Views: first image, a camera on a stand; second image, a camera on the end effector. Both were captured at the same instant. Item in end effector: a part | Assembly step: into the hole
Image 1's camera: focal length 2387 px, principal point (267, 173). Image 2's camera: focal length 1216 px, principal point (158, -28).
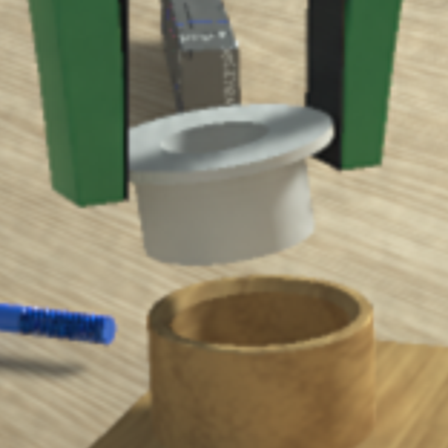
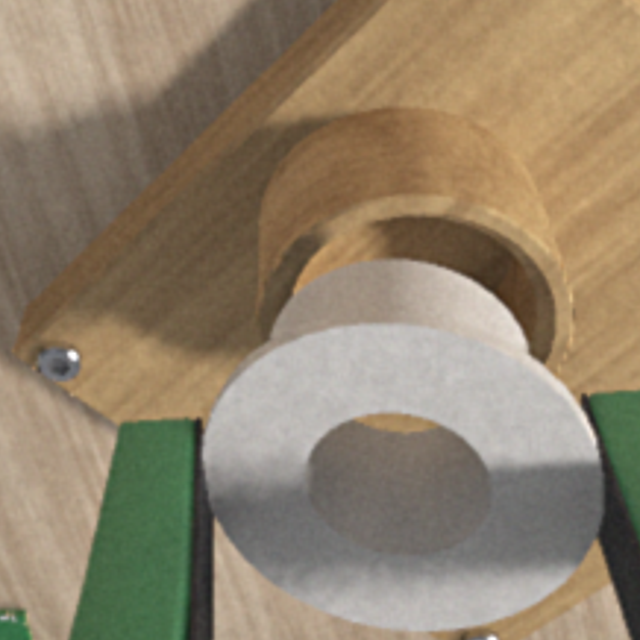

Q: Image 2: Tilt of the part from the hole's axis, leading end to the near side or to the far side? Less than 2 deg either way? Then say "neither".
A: far side
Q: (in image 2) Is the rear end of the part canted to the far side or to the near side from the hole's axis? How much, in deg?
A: 4 deg to the near side
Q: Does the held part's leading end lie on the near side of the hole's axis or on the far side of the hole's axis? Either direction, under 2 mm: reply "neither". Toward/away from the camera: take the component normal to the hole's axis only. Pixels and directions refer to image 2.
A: near side
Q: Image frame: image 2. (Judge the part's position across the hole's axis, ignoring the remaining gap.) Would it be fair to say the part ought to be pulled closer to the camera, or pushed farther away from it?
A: pushed
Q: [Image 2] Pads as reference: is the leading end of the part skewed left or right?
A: right
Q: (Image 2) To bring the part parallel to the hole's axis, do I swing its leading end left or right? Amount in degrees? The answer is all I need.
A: 5 deg left
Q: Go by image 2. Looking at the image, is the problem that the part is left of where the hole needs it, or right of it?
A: It's left of it.
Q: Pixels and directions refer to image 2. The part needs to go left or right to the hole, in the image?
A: Right
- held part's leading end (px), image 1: (229, 236)
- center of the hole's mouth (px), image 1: (260, 310)
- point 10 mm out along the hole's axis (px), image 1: (258, 255)
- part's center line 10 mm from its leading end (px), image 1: (221, 181)
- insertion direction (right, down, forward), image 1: [0.03, 0.96, 0.28]
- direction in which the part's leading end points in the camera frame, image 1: [0.13, 0.95, 0.27]
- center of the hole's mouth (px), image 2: (414, 326)
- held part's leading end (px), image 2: (397, 368)
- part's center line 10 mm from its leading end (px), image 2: (397, 430)
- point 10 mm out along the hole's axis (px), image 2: (422, 384)
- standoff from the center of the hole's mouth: 12.5 mm
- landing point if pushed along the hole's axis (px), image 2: (388, 296)
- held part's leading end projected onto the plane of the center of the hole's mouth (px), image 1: (231, 305)
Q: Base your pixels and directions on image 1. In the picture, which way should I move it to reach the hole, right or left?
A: right
